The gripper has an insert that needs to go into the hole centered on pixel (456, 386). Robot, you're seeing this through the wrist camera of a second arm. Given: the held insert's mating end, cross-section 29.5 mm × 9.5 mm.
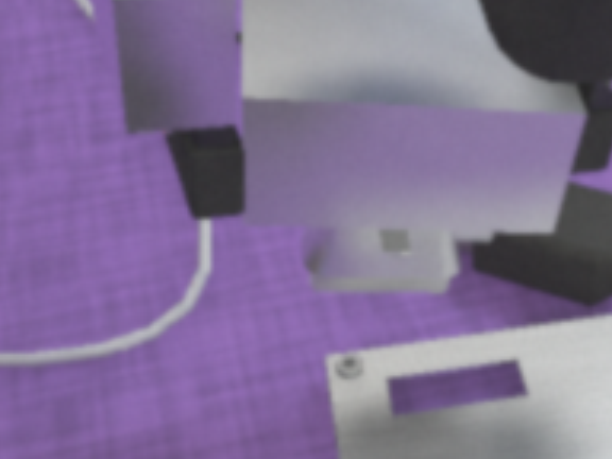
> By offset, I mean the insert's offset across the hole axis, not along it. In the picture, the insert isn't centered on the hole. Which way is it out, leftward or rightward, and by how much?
Leftward, 16.5 mm
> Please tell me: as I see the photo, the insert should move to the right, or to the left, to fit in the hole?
To the right
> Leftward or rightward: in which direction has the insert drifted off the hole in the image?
Leftward
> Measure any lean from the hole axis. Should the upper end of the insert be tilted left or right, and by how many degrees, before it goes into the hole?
Left, 9 degrees
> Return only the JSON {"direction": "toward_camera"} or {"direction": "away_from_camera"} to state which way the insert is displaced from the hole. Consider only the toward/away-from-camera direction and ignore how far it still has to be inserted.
{"direction": "away_from_camera"}
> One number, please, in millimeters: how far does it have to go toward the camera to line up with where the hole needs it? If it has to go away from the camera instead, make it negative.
+12.3 mm
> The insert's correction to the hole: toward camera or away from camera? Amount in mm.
Toward camera, 12.3 mm.
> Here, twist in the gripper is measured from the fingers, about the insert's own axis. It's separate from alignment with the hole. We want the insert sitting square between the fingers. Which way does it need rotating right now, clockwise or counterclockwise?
It needs rotating counterclockwise, by 13°.
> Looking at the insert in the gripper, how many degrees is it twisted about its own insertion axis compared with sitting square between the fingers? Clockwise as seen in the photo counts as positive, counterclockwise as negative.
13°
